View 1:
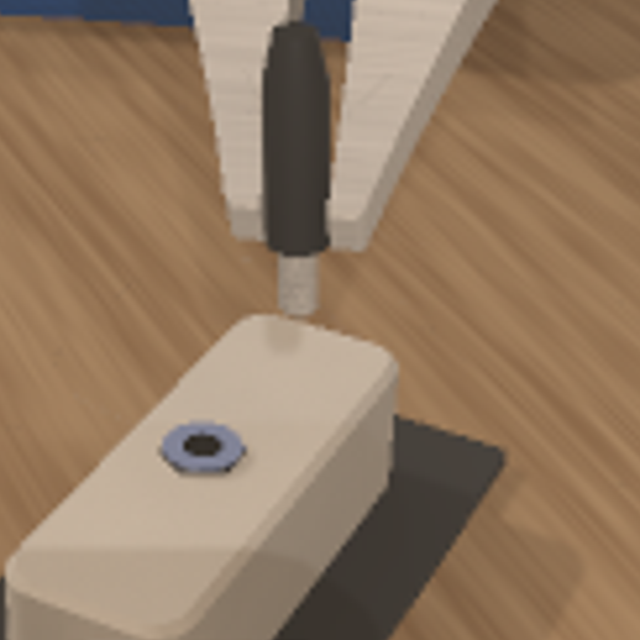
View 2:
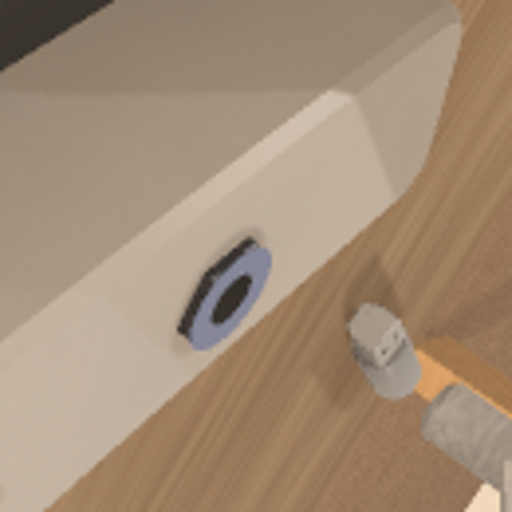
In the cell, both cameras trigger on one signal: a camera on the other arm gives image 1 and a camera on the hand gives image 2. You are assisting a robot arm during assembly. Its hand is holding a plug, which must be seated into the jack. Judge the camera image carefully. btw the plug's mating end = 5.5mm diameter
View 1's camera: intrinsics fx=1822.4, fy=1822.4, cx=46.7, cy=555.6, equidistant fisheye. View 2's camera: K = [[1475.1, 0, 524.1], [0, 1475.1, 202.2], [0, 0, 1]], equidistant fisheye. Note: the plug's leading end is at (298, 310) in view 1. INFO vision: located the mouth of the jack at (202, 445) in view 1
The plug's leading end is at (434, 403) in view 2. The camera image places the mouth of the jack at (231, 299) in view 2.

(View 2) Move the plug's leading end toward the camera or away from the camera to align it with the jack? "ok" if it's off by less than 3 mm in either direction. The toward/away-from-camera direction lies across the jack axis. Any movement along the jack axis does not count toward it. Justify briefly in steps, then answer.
View 2: tip at (434, 403), jack at (231, 299)
View 1: tip at (298, 310), jack at (202, 445)
Let g be the gap along the axis, d the offset away from view 2's camera, and s the offset downward in view 2
s ≈ -3.1 mm
In view 2 it looks 18.6 mm out along the axis: 0.94 g + 0.35 d = 18.6
In view 1 it looks 13.0 mm across the axis (right is positive): -0.99 d - 0.13 s = 13.0
Solving: g = 24.5 mm, d = -12.7 mm
Final answer: Away
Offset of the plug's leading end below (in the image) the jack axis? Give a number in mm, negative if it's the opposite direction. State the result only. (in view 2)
-3.1
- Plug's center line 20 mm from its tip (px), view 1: (297, 182)
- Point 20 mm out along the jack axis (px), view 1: (204, 331)
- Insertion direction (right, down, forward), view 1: [0.04, 0.77, 0.64]
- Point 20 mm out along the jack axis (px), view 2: (396, 420)
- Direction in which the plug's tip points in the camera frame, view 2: [-0.80, -0.56, 0.19]
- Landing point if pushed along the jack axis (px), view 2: (210, 241)
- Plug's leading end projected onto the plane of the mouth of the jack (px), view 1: (291, 453)
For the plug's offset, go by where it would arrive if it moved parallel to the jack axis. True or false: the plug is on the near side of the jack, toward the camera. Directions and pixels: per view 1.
True
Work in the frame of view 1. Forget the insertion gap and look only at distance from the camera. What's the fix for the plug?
Move it away from the camera.
